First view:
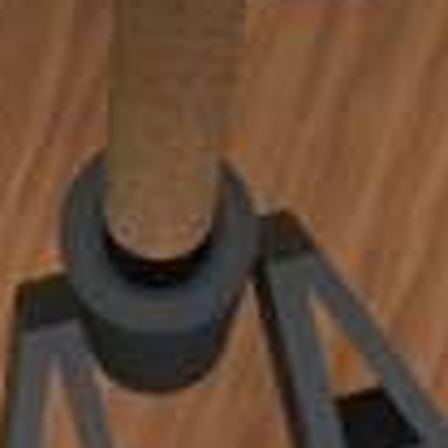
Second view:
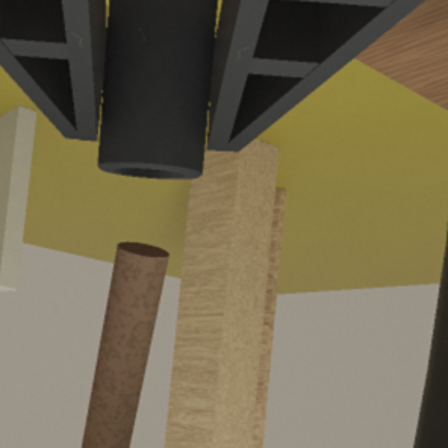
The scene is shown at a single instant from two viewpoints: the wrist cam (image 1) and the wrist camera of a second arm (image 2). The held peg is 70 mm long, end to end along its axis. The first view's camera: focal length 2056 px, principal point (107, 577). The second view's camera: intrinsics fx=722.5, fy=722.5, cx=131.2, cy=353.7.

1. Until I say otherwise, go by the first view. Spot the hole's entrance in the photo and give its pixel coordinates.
(158, 233)
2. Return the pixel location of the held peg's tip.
(158, 207)
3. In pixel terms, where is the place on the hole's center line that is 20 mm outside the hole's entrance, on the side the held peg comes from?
(159, 179)
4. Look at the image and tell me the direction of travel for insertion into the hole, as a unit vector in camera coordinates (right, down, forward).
[0.02, 0.00, 1.00]
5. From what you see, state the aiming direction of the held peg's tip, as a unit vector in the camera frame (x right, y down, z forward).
[-0.02, 0.26, 0.97]
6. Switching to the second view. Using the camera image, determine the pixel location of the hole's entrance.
(149, 173)
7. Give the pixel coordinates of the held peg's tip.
(143, 249)
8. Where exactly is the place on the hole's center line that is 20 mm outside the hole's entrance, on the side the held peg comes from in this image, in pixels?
(138, 320)
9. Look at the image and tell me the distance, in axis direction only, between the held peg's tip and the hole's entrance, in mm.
10.2 mm
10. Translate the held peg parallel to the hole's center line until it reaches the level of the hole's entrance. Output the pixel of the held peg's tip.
(149, 173)
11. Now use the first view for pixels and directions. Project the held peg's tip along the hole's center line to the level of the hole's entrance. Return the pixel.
(158, 233)
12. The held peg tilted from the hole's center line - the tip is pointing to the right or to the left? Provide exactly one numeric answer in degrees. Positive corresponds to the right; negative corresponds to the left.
-2
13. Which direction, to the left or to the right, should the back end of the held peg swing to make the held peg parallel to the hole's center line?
Left
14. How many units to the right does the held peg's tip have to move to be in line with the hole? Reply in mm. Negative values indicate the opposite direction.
0.0
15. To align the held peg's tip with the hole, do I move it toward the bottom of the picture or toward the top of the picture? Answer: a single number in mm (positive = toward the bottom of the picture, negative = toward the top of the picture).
0.0
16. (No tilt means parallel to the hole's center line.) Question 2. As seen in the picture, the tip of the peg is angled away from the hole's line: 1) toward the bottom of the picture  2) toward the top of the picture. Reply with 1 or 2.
1
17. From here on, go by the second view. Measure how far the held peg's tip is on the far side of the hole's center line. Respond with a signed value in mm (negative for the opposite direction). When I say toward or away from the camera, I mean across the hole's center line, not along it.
0.0
